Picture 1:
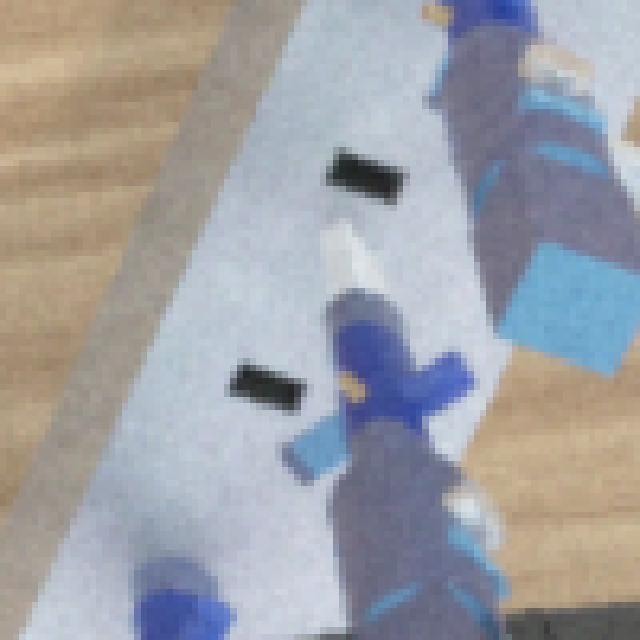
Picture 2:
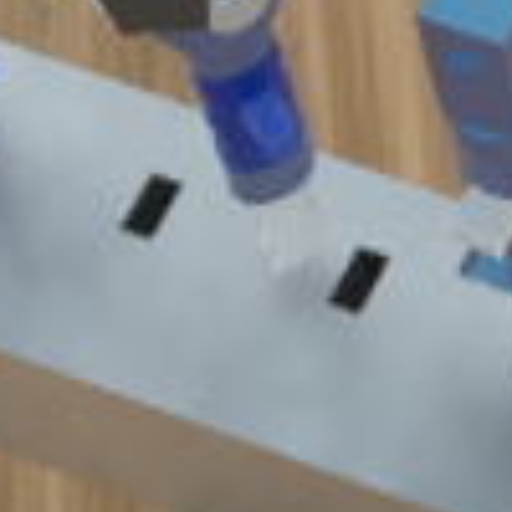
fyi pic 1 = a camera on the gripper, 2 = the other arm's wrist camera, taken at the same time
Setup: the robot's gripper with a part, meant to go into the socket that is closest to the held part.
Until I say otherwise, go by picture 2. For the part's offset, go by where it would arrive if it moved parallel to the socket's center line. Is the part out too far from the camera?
Yes
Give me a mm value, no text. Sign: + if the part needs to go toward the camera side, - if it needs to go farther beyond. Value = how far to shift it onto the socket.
2.4
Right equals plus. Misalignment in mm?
-3.2 mm
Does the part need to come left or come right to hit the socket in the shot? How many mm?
Right, 3.2 mm
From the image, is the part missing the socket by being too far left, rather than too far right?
Yes
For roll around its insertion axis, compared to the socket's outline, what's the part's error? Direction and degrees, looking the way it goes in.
Clockwise 33°
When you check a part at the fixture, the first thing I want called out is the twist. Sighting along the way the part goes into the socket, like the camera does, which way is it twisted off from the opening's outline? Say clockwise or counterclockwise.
clockwise
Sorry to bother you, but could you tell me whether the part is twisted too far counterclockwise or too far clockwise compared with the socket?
Clockwise
